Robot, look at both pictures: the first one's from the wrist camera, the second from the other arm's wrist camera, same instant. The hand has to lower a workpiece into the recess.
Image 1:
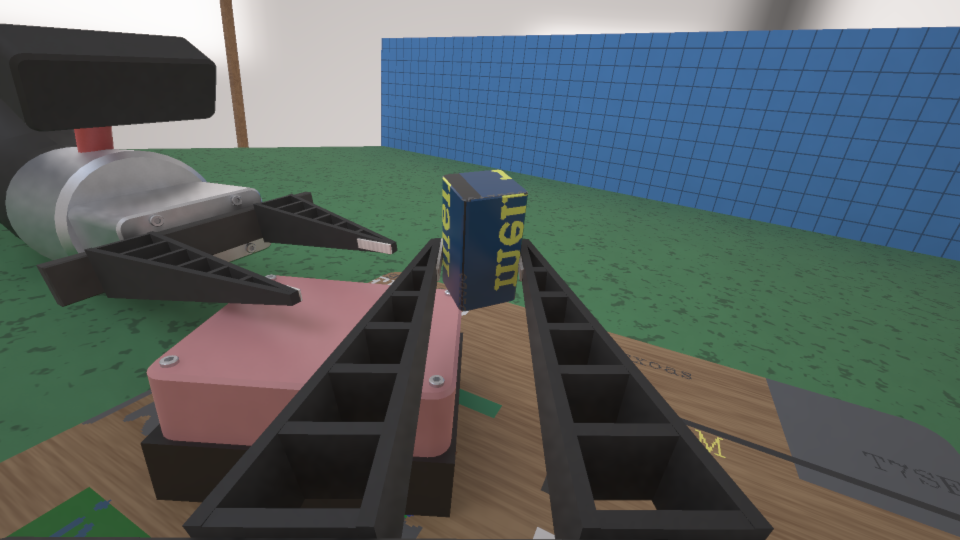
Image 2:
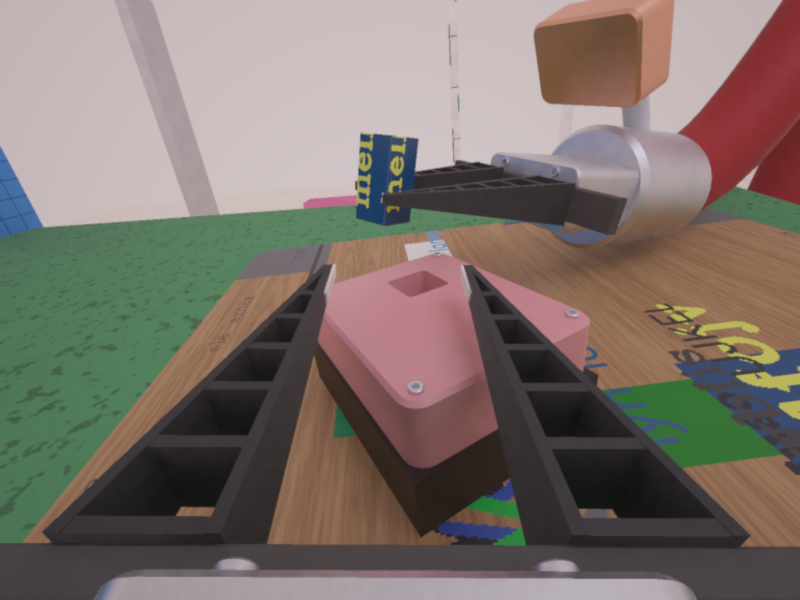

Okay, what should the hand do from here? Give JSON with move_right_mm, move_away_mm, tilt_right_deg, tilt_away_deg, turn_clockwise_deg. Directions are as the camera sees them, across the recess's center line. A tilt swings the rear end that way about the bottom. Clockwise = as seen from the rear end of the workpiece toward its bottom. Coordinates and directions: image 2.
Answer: {"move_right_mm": 11.6, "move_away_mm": -26.3, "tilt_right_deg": -12, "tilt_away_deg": -3, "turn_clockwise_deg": 23}
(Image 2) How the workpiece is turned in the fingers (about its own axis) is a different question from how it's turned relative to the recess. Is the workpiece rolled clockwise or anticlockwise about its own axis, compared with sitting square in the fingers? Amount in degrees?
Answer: Anticlockwise, 23°
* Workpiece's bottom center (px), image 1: (477, 289)
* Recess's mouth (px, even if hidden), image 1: (385, 334)
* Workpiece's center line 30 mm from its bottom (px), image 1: (483, 199)
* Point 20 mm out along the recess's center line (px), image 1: (386, 279)
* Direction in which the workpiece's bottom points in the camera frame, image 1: [-0.05, 0.83, 0.56]
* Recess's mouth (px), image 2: (417, 282)
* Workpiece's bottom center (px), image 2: (382, 220)
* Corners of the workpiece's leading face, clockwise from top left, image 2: (353, 218), (380, 214), (411, 222), (385, 226)
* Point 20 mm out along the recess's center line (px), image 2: (413, 234)
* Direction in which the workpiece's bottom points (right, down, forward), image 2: [-0.10, 0.92, 0.38]
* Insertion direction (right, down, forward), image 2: [0.10, 0.89, 0.44]
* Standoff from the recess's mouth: 20.0 mm
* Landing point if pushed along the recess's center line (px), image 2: (388, 262)
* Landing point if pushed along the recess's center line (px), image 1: (472, 344)
